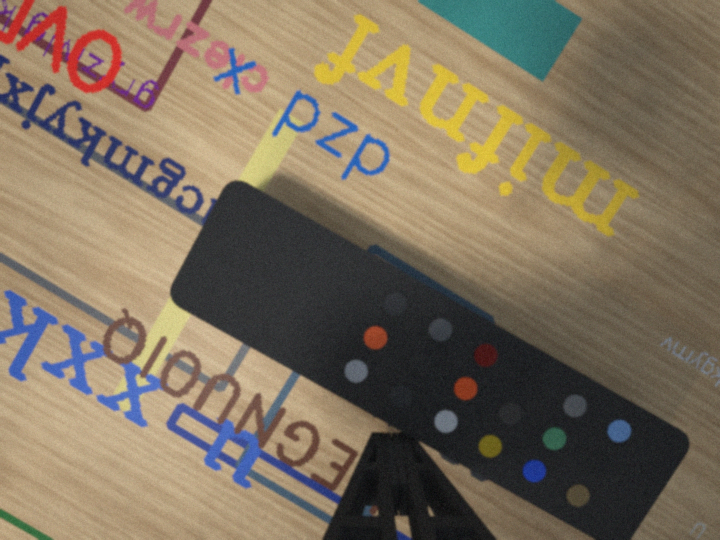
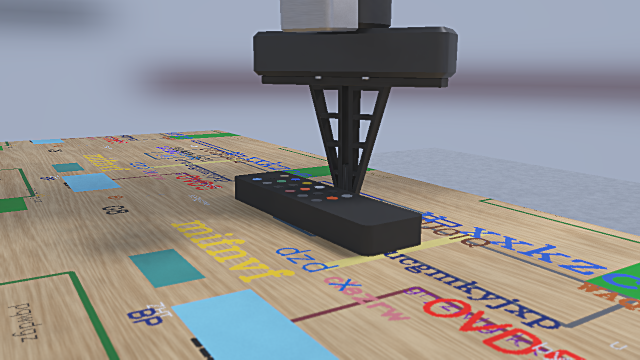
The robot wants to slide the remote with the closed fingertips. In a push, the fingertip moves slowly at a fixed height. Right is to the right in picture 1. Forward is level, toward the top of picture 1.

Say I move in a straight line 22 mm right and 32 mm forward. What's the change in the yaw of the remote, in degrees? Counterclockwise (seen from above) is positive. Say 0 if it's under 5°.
24

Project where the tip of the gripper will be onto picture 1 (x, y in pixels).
(458, 351)

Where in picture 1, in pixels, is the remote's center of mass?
(426, 360)

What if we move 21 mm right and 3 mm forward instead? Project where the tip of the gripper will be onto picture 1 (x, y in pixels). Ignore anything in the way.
(455, 436)
